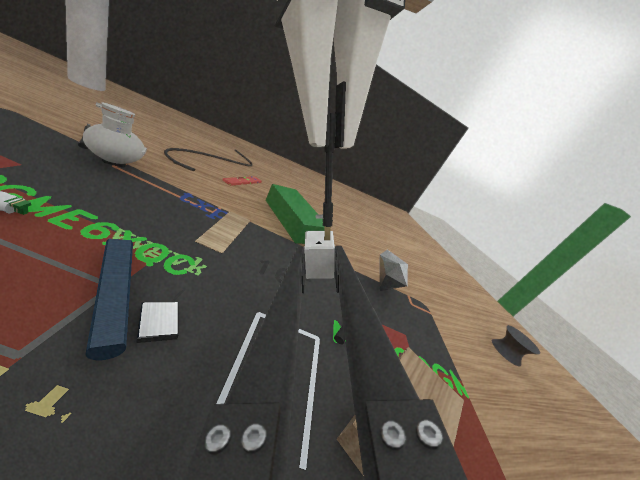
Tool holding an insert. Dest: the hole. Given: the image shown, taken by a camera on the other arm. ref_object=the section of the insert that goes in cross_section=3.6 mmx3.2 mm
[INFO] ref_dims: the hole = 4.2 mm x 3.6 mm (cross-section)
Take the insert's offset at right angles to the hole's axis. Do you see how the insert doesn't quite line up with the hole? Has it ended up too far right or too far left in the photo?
It's ended up too far right.
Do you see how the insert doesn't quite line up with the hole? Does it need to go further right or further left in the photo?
It needs to go further left.
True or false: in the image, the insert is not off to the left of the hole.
True
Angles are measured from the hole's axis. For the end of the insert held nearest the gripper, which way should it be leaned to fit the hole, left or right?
left
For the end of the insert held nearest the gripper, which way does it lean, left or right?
right
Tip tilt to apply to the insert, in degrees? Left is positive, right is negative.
-1.8°
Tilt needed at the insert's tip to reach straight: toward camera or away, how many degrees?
Away, 17.1°
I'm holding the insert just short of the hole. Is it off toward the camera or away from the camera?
It's off toward the camera.
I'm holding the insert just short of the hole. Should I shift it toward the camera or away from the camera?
I should shift it away from the camera.
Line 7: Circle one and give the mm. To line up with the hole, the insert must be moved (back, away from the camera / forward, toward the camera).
Back, away from the camera, 2 mm
